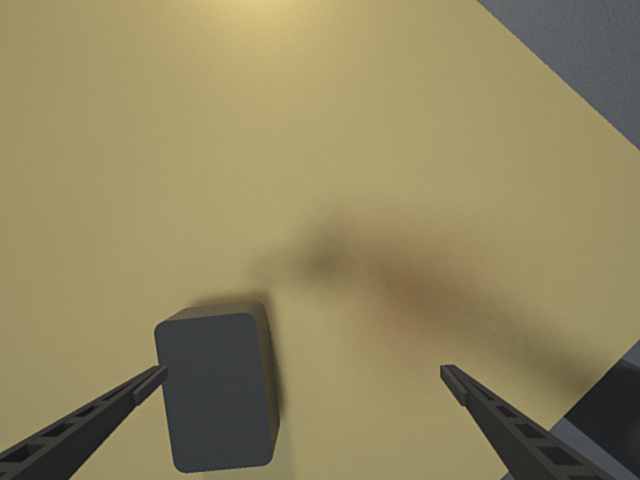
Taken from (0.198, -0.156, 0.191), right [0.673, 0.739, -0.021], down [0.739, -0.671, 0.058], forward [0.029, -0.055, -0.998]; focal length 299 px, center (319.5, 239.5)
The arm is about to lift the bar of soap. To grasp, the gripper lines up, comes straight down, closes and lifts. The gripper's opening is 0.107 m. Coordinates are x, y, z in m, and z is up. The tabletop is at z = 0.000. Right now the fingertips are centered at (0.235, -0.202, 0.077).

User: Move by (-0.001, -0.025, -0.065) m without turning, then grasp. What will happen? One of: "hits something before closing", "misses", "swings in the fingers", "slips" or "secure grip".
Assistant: hits something before closing
